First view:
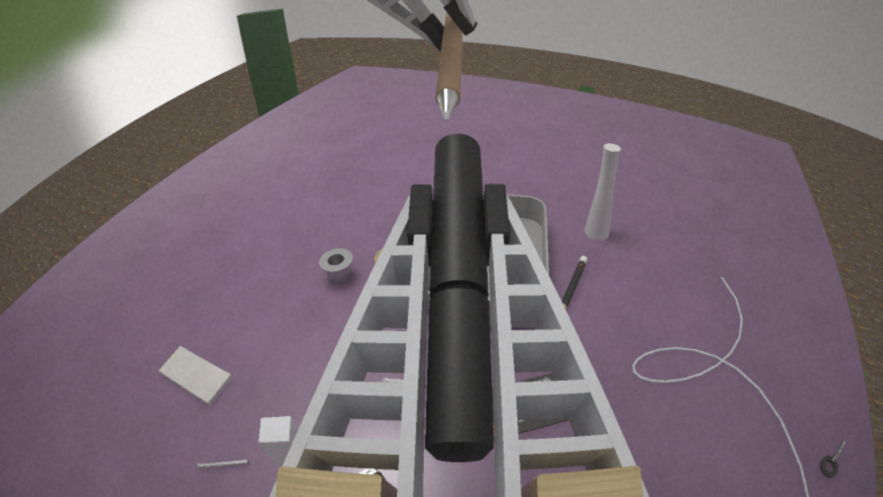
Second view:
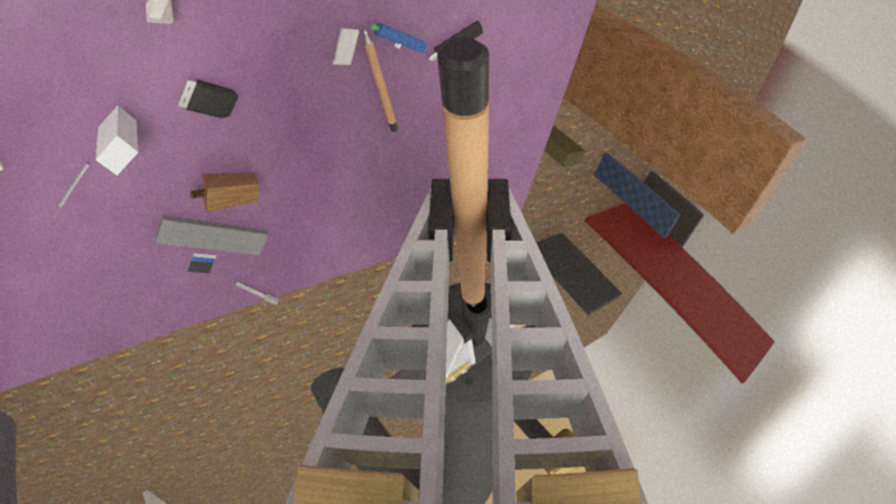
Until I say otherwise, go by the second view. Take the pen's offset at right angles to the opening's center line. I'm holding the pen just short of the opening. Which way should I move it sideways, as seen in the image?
Right.
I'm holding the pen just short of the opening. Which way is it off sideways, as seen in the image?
Left.
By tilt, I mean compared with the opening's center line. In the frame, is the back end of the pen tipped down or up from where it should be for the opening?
up
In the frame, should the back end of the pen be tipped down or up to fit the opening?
down
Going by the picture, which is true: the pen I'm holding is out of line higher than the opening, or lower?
lower
